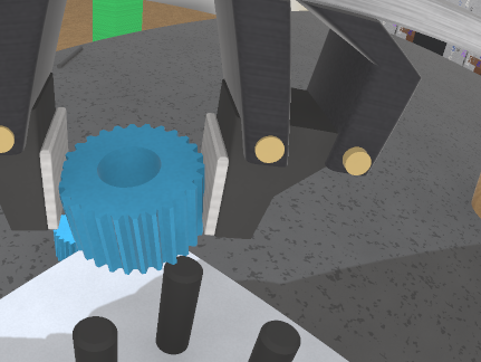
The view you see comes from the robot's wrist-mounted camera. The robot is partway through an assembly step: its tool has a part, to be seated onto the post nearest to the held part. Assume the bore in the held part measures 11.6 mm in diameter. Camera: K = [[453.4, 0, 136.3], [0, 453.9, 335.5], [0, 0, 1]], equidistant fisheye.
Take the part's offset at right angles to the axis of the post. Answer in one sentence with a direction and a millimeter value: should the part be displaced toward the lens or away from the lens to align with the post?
It should be displaced 5.8 mm toward the lens.
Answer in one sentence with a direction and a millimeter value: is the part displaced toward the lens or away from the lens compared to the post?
It is displaced 5.8 mm away from the lens.
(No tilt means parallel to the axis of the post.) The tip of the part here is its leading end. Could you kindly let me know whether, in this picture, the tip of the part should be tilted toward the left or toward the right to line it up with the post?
The tip should be tilted toward the left.
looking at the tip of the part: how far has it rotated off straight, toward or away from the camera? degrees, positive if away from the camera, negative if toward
+9°
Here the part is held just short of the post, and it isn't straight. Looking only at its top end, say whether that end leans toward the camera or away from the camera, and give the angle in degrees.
Toward the camera, 9°
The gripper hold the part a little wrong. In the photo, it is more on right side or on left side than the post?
Right side
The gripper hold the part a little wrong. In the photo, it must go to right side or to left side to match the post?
Left side
